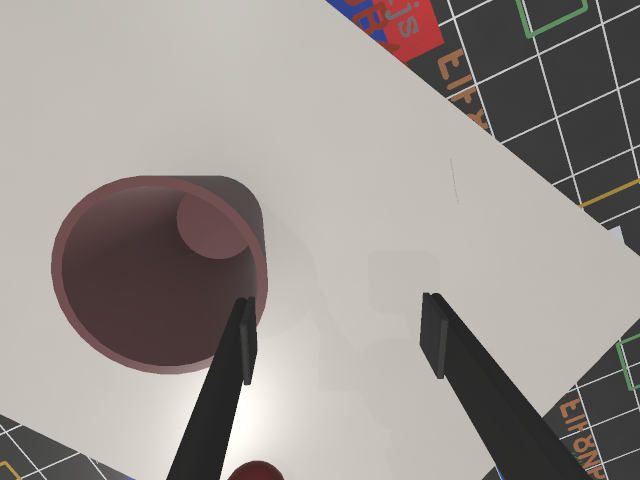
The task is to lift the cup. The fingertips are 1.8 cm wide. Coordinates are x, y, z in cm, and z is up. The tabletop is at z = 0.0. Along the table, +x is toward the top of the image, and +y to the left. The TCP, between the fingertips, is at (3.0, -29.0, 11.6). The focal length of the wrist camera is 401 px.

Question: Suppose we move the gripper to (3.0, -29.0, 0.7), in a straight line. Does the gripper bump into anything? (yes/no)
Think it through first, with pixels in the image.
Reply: Path of the gripper's tip: (339, 321) to (322, 232)
Height above the table: 11.6 cm to 0.7 cm
After 2.1 cm, a finger hits the cup at (261, 289).
Answer: yes
